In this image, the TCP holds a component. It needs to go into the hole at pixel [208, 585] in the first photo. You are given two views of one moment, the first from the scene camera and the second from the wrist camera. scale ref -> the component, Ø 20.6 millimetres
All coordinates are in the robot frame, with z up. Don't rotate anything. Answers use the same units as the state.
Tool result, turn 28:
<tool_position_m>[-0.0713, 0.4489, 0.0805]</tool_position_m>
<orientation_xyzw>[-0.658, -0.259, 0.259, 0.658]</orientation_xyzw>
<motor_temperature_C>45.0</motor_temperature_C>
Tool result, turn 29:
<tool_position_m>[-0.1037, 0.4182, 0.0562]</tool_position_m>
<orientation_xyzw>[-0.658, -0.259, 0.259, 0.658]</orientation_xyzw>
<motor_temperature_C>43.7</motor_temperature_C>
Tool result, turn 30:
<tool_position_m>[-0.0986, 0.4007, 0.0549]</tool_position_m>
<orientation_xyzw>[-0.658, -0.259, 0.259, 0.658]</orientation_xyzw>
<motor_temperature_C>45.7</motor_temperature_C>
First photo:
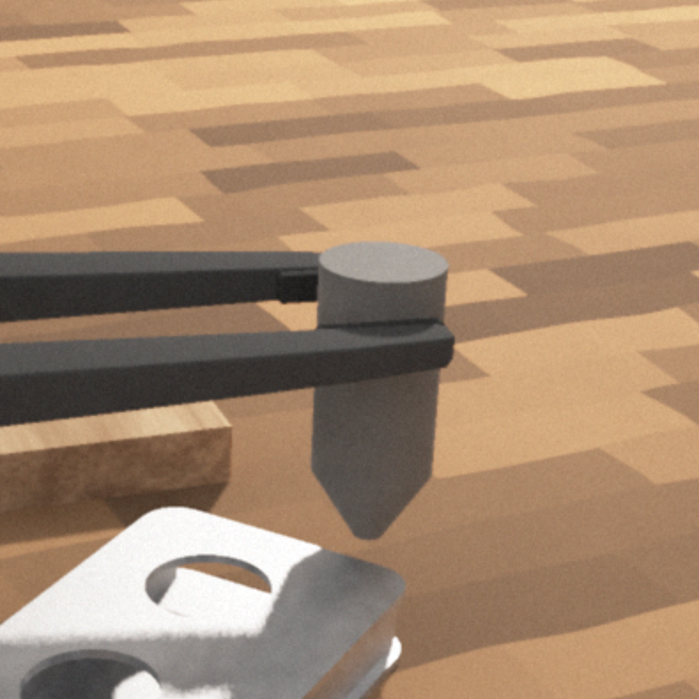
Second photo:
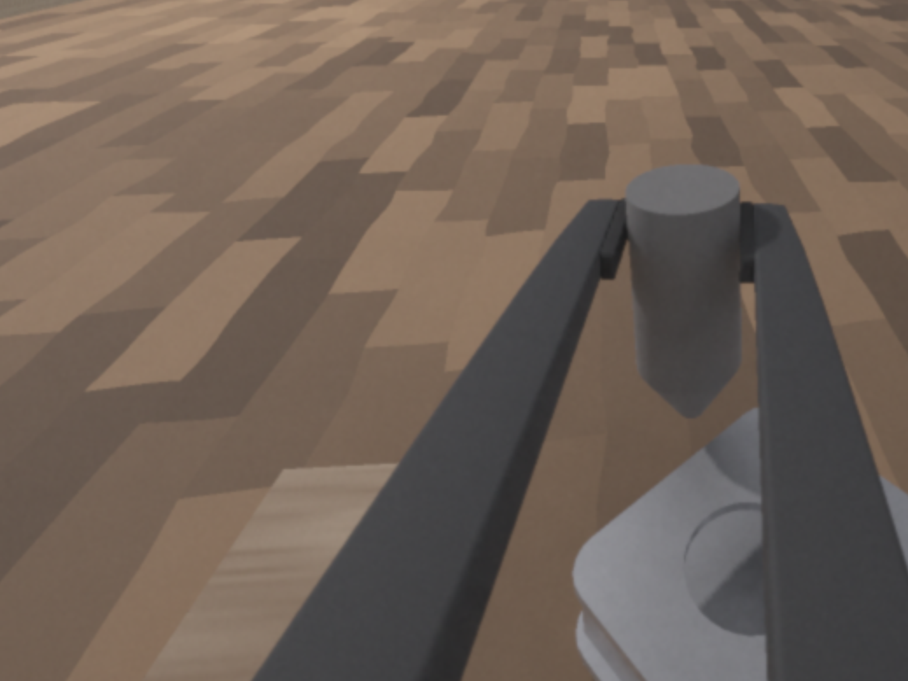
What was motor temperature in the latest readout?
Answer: 45.7 C
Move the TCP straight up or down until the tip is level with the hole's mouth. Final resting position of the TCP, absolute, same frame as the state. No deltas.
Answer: [-0.0986, 0.4007, 0.0546]
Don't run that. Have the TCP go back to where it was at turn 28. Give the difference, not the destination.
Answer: [0.0273, 0.0482, 0.0256]
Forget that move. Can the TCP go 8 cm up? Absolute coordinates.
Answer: [-0.0986, 0.4007, 0.1349]
